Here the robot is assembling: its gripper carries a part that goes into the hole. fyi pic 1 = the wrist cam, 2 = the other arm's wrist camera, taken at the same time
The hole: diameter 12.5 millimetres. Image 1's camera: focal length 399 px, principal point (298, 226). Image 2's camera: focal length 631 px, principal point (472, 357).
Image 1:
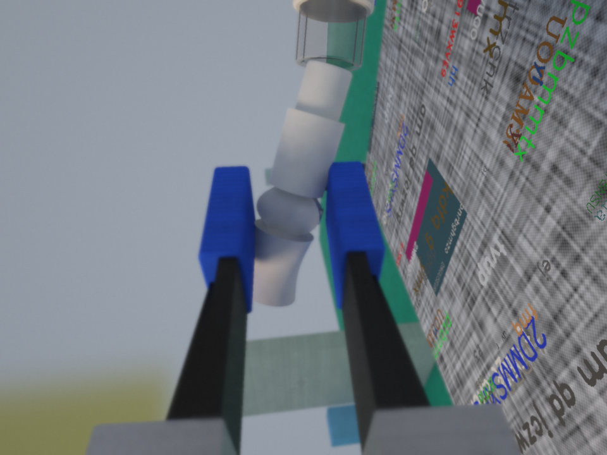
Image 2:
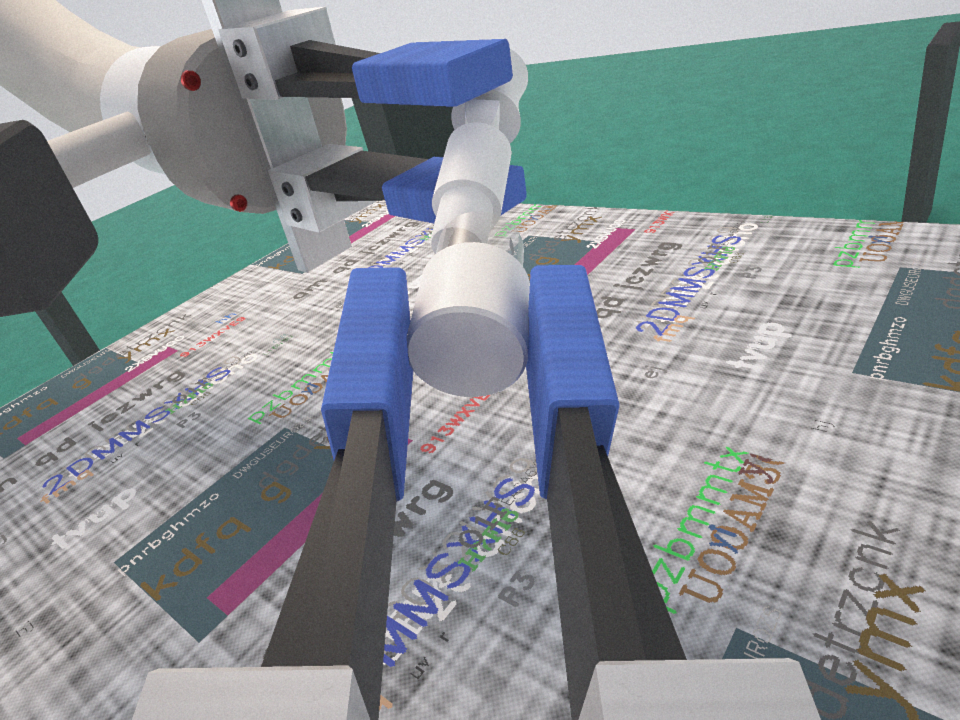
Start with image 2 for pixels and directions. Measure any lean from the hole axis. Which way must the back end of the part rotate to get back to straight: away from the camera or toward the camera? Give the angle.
Away from the camera, 12°

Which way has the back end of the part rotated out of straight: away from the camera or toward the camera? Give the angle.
Toward the camera, 12°

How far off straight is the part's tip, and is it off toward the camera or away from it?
12°, away from the camera

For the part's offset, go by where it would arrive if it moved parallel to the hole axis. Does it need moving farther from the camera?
No.

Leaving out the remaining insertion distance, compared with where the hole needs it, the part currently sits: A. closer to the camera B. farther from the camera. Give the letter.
B

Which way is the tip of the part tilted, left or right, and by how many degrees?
Left, 2 degrees

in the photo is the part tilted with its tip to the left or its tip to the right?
left

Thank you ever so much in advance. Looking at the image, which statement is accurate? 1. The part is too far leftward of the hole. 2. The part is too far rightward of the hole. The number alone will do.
1
